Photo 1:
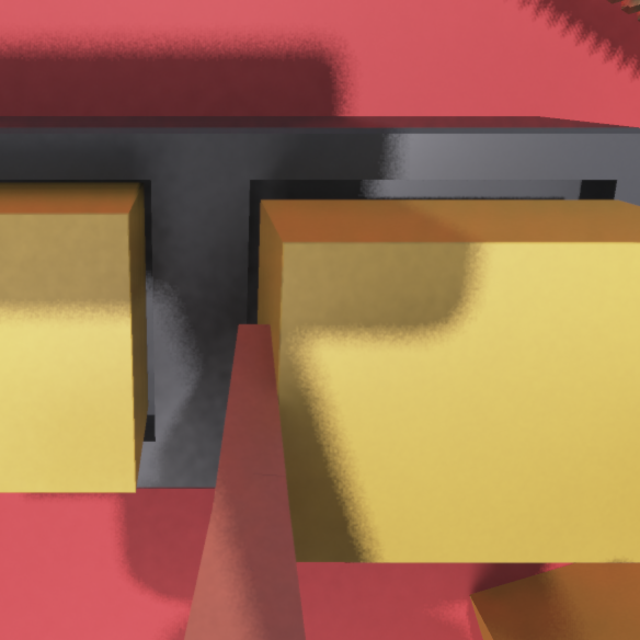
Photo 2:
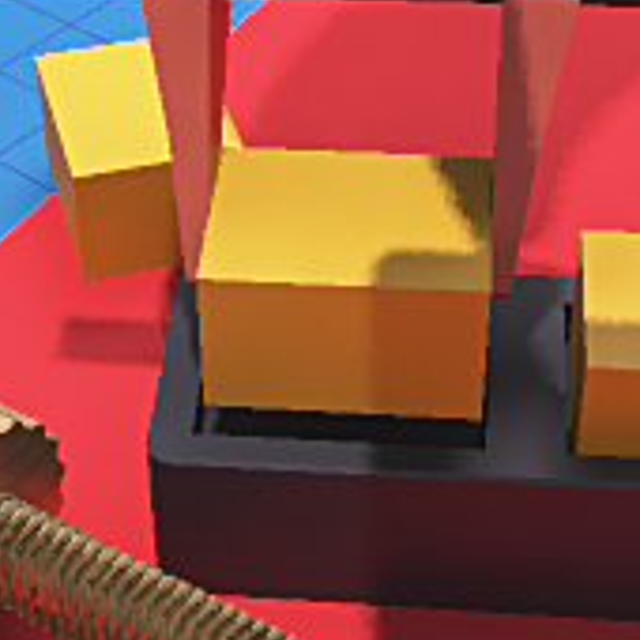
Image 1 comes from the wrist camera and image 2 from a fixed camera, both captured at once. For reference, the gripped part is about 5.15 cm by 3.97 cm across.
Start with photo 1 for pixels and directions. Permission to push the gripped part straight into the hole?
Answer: Yes. It's lined up and straight, so slide it straight in.
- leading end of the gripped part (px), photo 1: x=426, y=330
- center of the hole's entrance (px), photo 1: x=420, y=317
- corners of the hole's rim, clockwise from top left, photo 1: x=249, y=179, x=617, y=179, x=574, y=441, x=244, y=441
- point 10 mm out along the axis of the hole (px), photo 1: x=439, y=337
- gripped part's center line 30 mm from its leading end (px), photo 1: x=499, y=411
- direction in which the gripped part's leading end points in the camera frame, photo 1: [0.00, -0.31, 0.95]
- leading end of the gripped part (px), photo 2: x=348, y=342
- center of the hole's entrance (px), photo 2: x=345, y=364
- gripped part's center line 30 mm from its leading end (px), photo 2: x=349, y=218
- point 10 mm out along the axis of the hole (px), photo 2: x=345, y=325
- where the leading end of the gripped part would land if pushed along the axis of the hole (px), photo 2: x=348, y=363
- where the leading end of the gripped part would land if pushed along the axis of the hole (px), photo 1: x=417, y=320
